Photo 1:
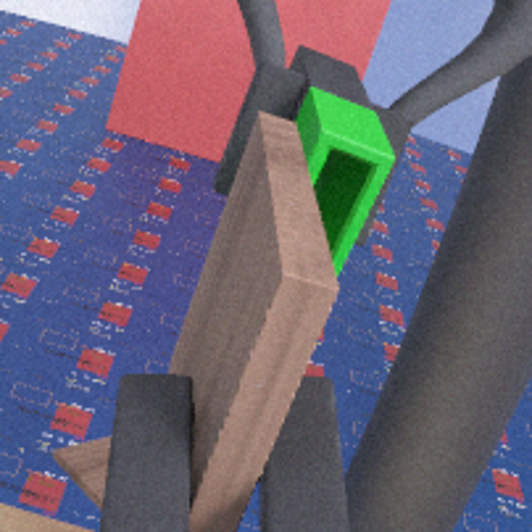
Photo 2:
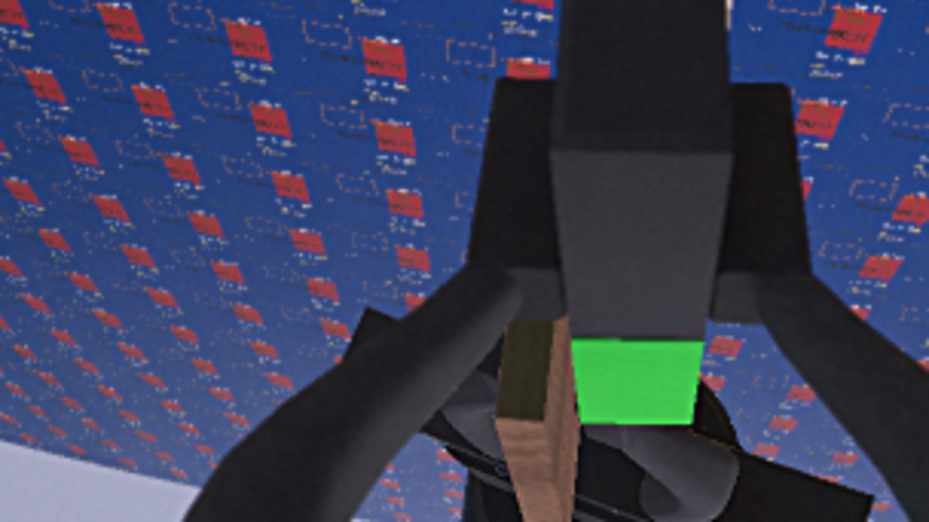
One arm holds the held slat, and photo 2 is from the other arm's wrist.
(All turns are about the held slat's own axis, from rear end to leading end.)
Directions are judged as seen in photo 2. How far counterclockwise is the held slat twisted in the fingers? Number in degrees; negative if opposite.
18
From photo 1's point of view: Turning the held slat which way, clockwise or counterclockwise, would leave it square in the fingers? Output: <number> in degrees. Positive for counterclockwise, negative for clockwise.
18
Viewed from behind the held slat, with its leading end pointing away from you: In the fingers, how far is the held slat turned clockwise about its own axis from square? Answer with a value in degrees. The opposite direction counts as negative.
18
